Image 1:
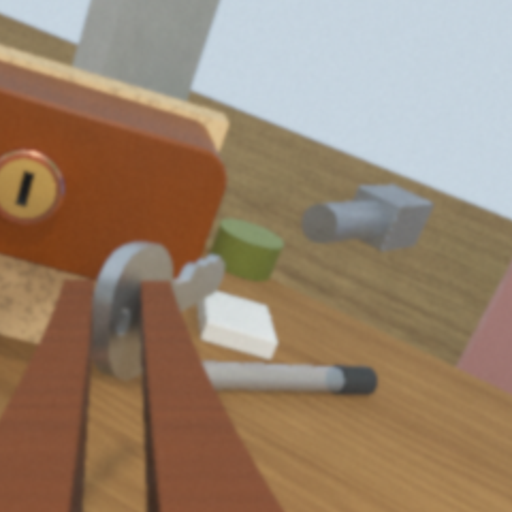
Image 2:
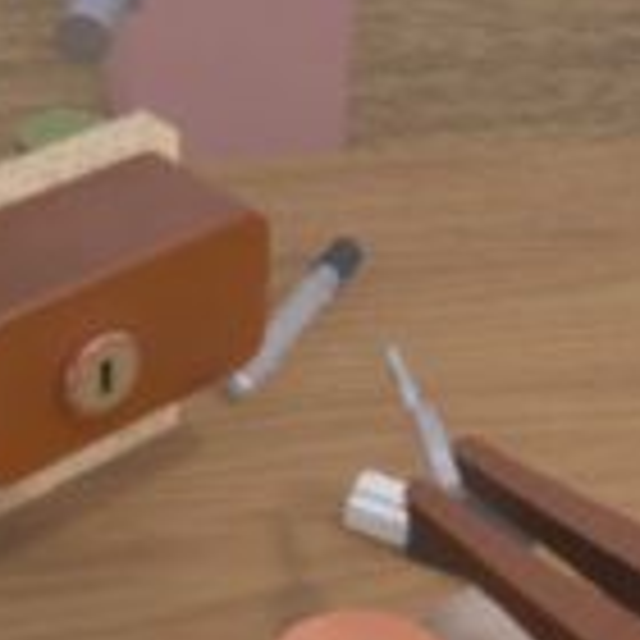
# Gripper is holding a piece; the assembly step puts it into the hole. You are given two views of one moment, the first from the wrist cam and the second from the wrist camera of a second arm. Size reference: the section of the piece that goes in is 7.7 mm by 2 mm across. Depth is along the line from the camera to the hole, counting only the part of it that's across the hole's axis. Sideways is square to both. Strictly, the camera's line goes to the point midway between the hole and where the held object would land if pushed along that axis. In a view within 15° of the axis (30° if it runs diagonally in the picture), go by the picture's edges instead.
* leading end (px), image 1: x=219, y=268
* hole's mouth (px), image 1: x=25, y=189
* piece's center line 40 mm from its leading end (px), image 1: x=112, y=320
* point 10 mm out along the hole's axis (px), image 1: x=19, y=203
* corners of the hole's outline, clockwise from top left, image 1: x=24, y=170, x=35, y=173, x=26, y=207, x=15, y=204
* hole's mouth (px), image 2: x=105, y=377
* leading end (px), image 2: x=389, y=350
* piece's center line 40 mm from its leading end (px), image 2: x=449, y=494
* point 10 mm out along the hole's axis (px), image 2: x=139, y=403
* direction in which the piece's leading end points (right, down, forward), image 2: [-0.16, -0.62, 0.77]
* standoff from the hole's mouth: 33 mm
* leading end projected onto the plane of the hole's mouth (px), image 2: x=269, y=272
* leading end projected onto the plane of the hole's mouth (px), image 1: x=203, y=212

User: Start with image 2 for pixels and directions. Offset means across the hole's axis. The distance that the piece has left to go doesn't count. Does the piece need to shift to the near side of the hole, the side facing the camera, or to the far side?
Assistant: near

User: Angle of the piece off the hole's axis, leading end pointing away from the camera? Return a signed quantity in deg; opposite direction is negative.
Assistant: 22

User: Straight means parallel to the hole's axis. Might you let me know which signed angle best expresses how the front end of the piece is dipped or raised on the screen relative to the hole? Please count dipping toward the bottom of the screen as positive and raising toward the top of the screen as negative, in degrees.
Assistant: -23°

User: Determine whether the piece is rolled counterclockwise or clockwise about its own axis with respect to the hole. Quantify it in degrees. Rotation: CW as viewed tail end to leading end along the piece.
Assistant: counterclockwise, 16 degrees

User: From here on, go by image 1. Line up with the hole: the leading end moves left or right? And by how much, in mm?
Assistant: left, 40 mm

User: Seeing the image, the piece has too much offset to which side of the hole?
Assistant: The right
